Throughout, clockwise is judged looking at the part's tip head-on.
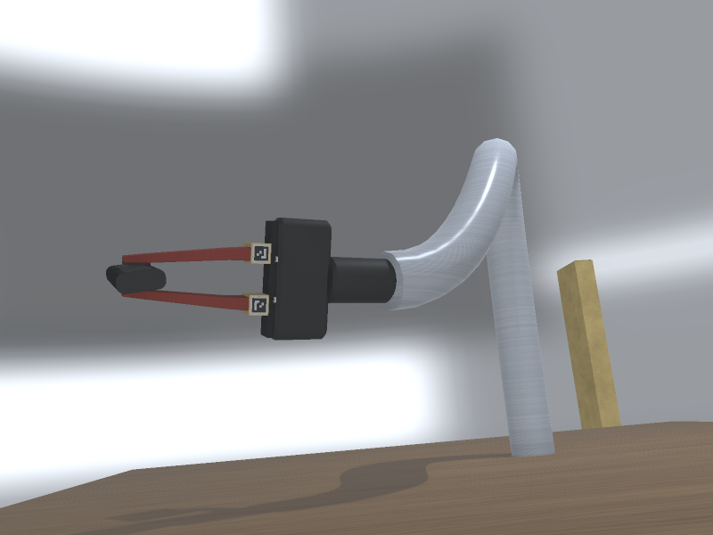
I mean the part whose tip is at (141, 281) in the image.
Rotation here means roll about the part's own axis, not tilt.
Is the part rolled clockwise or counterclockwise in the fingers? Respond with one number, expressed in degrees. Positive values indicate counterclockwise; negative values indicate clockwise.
9.3

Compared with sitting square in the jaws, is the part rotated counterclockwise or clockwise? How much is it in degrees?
counterclockwise, 9.3°
